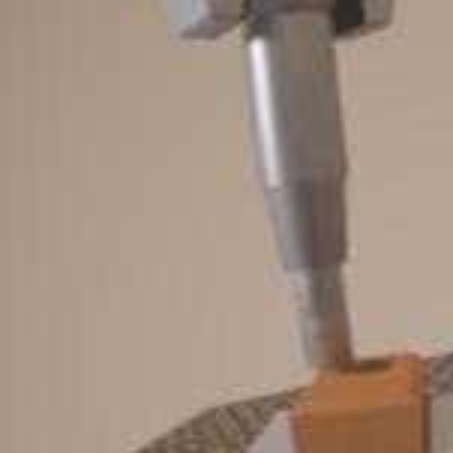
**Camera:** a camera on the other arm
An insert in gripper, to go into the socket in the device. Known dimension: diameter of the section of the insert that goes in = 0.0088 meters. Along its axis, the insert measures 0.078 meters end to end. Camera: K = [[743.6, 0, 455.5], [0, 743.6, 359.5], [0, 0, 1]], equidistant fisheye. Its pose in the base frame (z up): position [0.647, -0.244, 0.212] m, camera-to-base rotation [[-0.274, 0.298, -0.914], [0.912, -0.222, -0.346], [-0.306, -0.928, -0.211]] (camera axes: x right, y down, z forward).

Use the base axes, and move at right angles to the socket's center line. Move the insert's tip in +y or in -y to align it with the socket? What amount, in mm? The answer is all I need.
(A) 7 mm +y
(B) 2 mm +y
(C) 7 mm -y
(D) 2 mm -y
A
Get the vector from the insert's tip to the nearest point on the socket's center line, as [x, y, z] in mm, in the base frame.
[1.0, 7.0, -1.3]
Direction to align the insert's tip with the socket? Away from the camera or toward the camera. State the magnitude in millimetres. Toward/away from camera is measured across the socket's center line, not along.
Hard to tell from this view: probably between 12 mm toward and 2 mm toward. I'd look again from closer, or from another side.
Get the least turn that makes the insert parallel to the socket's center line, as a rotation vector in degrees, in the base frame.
[0, -1, 0]
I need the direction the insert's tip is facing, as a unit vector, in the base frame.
[0.04, -0.19, -0.98]
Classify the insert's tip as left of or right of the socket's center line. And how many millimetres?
left, 6 mm
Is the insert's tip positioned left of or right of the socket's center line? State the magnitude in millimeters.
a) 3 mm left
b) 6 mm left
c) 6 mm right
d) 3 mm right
b
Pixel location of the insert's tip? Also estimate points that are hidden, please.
[330, 364]
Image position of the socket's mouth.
[366, 367]
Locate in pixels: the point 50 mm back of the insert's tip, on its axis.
[291, 73]
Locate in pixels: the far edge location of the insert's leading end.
[330, 359]
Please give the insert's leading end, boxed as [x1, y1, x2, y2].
[306, 358, 354, 371]
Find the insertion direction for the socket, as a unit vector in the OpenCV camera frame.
[0.10, 0.97, 0.22]
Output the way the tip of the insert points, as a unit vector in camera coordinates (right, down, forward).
[0.11, 0.97, 0.24]
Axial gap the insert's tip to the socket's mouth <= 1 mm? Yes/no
yes
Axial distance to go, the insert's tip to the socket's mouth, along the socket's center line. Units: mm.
0 mm
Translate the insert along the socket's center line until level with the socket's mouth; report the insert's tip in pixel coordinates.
[330, 367]
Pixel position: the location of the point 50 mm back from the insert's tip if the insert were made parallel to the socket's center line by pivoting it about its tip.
[295, 73]
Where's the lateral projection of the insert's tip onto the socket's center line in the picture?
[365, 364]
